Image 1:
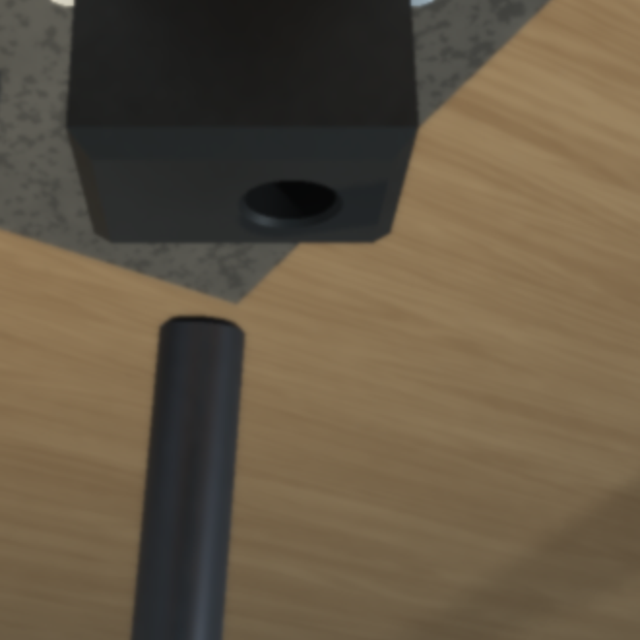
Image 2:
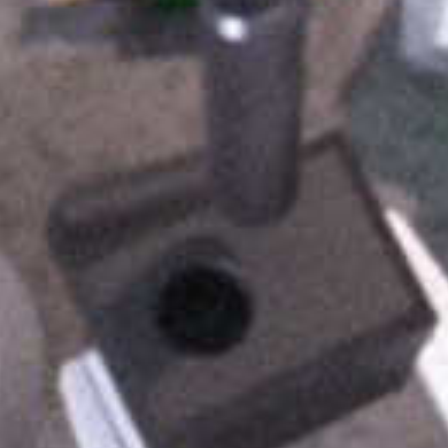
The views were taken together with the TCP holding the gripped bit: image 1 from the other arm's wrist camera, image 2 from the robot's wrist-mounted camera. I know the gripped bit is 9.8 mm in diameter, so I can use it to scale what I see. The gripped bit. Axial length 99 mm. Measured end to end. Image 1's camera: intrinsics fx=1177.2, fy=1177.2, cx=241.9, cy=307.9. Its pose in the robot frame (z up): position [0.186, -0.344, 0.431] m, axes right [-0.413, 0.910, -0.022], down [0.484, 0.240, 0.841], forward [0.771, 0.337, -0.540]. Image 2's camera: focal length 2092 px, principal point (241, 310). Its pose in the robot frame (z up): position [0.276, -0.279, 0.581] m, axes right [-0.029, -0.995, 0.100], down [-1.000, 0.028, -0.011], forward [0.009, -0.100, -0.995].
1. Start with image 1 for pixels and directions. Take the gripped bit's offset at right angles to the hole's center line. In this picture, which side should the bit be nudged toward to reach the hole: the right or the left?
It should be nudged toward the right.

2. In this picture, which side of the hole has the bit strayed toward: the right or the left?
It has strayed toward the left.

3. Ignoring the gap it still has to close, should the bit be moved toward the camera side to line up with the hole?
Yes

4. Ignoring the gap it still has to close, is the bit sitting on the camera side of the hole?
No

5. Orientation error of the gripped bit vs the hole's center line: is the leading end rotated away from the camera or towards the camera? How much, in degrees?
9° towards

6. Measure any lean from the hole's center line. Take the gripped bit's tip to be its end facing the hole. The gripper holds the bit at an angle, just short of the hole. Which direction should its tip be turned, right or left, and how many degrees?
Left, 4 degrees

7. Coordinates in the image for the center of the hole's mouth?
(290, 205)

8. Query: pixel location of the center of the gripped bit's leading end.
(203, 322)

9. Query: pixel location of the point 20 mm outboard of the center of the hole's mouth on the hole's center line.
(293, 377)

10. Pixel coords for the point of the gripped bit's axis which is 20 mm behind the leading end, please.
(188, 502)

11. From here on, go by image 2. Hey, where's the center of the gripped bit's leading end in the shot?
(254, 188)

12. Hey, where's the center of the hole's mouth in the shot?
(204, 307)

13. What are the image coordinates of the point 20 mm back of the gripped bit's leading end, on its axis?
(253, 106)

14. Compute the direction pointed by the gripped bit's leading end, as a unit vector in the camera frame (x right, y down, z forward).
[0.01, 0.34, 0.94]

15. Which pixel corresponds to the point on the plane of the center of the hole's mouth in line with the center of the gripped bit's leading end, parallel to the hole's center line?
(253, 210)

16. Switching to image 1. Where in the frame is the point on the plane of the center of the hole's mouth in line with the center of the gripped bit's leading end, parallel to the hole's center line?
(204, 234)

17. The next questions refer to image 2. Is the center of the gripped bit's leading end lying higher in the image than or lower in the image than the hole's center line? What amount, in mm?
11.0 mm higher
